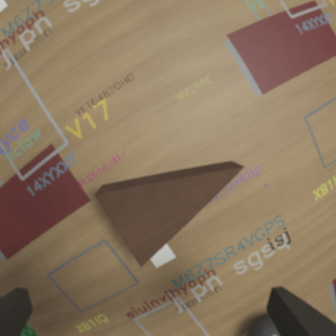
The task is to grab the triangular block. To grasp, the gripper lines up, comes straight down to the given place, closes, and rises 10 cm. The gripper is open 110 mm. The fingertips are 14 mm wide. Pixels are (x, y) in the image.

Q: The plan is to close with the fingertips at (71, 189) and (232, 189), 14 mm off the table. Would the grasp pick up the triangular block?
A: Yes
